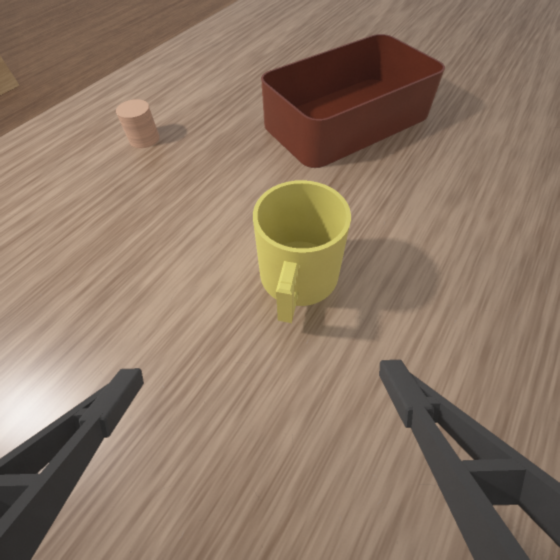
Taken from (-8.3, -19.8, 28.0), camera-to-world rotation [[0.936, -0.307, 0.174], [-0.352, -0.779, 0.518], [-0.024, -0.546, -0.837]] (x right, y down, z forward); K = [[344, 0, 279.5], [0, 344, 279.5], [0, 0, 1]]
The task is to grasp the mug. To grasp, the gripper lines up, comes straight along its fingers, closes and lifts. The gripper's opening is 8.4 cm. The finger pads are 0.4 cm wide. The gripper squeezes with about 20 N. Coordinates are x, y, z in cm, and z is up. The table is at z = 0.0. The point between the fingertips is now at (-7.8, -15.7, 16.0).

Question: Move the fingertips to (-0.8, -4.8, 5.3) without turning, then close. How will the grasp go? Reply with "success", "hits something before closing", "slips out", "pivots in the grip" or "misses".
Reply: success

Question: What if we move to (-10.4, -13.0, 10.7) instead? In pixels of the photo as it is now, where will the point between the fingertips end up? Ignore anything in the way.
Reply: (201, 375)

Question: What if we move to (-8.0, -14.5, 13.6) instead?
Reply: (251, 365)

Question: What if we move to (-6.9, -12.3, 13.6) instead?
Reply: (257, 315)

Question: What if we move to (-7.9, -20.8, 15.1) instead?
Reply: (314, 540)

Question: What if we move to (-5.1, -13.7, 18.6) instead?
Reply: (312, 262)

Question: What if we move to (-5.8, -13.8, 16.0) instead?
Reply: (291, 310)

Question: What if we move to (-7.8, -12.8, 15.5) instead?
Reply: (238, 310)

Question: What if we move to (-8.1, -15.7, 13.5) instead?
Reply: (257, 394)
